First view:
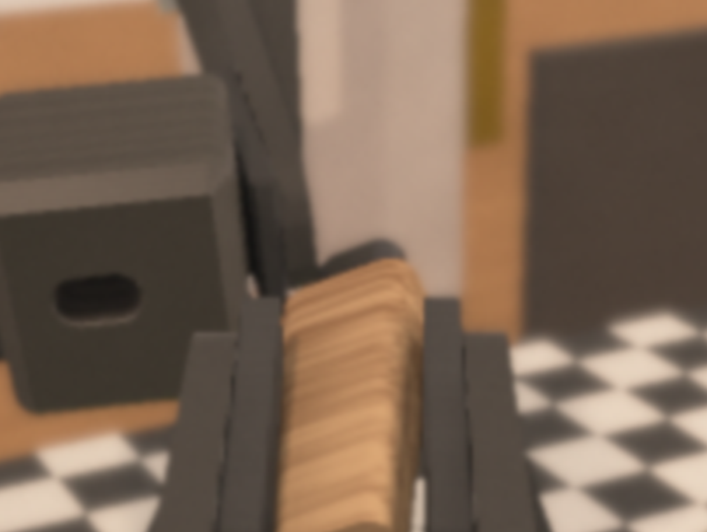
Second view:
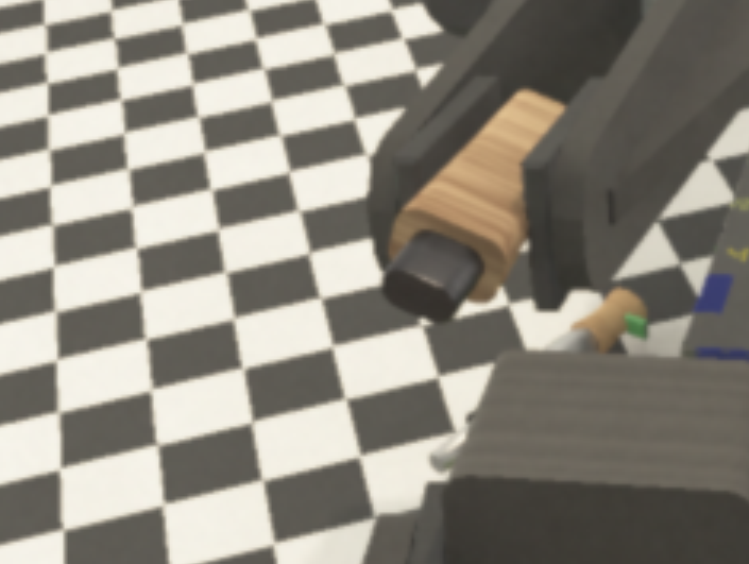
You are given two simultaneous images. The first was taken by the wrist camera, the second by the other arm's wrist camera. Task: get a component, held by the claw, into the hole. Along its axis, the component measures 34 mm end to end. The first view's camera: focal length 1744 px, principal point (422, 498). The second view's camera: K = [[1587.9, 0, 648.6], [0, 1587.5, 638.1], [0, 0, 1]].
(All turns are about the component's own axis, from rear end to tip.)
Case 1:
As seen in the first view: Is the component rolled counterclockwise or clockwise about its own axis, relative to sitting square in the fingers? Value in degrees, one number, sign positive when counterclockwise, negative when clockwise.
22.4
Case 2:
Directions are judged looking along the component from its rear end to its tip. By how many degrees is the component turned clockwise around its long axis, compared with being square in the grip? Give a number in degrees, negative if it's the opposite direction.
-22.4
